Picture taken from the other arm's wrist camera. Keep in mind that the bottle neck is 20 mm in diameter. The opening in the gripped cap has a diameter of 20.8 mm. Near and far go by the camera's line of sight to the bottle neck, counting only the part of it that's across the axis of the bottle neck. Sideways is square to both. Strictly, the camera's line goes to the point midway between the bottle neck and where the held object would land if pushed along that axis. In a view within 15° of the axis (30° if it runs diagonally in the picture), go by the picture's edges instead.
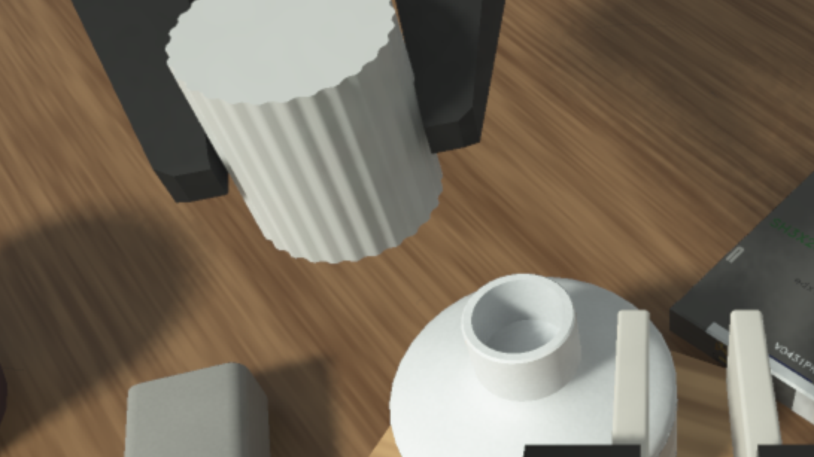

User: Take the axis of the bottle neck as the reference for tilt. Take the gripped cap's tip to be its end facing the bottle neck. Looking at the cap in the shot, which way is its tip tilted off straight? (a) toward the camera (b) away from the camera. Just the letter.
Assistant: b

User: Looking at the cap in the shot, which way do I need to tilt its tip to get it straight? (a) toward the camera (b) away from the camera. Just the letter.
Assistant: a

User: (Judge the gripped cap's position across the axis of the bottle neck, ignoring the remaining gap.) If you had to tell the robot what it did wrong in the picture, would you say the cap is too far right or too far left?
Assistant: I'd say it's too far left.
